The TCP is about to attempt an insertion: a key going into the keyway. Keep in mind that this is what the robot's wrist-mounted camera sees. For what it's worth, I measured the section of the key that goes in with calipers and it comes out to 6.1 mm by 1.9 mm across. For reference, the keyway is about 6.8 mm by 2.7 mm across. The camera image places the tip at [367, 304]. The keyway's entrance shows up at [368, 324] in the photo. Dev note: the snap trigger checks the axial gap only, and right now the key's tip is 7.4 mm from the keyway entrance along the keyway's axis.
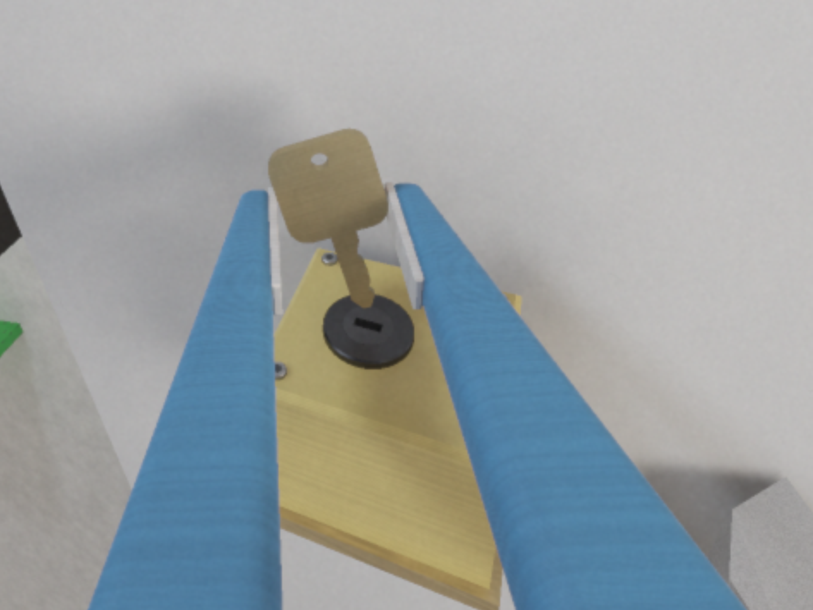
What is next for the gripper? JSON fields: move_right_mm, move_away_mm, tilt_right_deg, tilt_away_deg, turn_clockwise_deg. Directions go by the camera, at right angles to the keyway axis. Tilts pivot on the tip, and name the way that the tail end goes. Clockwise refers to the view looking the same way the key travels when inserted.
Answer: {"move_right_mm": 0.3, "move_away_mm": 1.0, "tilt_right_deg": 16, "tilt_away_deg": -6, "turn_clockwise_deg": 23}

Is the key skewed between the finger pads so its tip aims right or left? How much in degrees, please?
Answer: Right, 15 degrees
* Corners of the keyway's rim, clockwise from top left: [355, 317], [383, 324], [380, 332], [352, 325]
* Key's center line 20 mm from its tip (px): [343, 233]
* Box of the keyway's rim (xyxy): [352, 317, 383, 332]
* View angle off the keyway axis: 44 degrees
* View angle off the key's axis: 53 degrees
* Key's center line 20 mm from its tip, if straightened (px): [368, 237]
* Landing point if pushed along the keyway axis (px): [366, 327]
